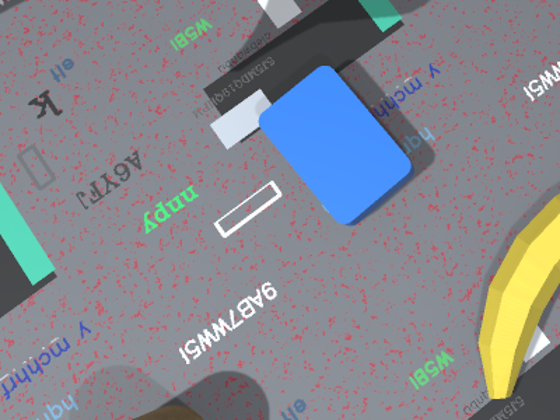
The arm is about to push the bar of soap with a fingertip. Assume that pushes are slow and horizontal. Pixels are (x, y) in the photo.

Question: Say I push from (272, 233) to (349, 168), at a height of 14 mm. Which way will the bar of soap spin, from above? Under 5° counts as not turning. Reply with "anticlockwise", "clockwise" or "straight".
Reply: anticlockwise
